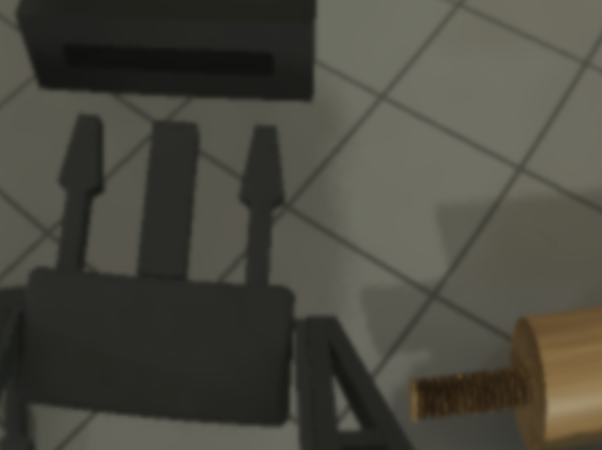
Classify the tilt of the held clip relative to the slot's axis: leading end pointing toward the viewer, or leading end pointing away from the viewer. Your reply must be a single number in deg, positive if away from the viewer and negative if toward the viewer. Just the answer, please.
-15.0
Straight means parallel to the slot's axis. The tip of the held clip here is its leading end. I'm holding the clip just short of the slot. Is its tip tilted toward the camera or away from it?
Toward the camera.
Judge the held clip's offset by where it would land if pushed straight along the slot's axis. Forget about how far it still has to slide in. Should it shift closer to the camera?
No
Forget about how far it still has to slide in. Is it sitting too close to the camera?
Yes
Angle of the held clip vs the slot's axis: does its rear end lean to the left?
No
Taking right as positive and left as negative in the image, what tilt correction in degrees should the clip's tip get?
3.0°
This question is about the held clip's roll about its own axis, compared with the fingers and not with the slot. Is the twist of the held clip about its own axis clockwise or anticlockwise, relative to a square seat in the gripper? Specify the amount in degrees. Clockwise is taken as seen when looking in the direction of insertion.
0.6° anticlockwise
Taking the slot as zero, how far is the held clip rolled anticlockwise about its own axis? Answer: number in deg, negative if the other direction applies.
-1.6
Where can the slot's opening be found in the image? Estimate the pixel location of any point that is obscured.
(166, 60)
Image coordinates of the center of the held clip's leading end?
(177, 125)
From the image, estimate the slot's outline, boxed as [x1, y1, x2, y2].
[60, 43, 274, 76]
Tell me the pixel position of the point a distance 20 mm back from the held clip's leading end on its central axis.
(163, 258)
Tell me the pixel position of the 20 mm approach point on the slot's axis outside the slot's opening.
(148, 166)
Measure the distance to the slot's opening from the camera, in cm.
13.4 cm
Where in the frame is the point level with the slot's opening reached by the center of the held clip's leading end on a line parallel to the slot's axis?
(187, 57)
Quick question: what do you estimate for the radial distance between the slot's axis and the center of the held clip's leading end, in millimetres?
3.5
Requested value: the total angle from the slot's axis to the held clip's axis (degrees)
15.2
